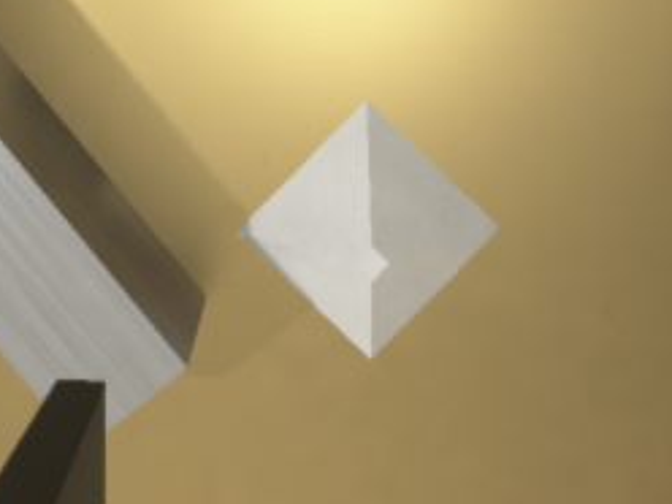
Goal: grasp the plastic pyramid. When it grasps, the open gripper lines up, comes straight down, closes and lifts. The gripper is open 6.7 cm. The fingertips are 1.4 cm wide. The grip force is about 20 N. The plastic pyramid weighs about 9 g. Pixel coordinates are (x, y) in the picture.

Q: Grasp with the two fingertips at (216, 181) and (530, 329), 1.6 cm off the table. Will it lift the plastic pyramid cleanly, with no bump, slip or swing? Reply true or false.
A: false
